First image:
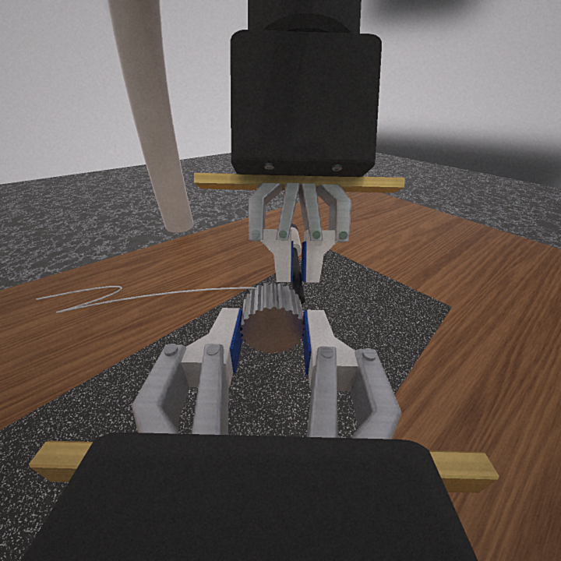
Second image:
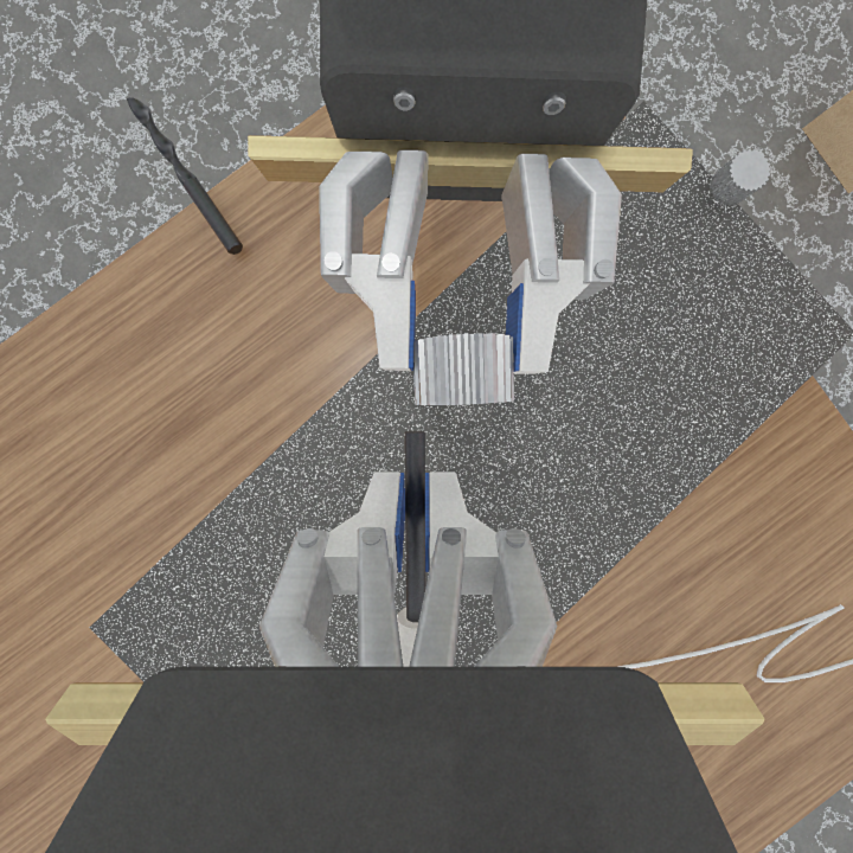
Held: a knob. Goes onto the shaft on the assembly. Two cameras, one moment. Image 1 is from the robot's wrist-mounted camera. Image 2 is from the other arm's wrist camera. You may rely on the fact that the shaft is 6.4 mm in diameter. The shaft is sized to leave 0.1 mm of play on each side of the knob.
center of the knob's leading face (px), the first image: [272, 306]
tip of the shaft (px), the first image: [299, 300]
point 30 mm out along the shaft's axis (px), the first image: [304, 342]
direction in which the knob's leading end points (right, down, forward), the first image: [-0.05, -0.55, 0.83]
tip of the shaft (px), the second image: [414, 431]
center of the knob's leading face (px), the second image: [463, 402]
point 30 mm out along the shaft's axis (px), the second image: [414, 332]
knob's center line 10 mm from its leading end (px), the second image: [462, 368]
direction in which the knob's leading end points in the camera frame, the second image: [0.04, 0.99, 0.11]
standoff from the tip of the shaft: 9.3 mm
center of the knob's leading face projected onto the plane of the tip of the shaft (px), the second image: [463, 433]
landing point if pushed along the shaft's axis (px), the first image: [272, 295]
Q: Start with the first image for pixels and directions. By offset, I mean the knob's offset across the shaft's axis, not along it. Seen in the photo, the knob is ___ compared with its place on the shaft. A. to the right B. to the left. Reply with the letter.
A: B
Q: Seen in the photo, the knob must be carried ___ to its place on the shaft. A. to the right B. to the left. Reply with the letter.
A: A
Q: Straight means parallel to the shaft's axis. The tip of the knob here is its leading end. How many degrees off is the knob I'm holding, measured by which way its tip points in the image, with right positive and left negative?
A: -2°
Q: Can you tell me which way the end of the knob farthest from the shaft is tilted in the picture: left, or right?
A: Right
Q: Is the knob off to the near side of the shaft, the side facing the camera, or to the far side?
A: near
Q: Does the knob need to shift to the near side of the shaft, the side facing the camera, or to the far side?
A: far
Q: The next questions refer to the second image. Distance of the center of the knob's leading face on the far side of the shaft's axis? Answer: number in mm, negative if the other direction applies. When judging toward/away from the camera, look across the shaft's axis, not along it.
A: -3.0
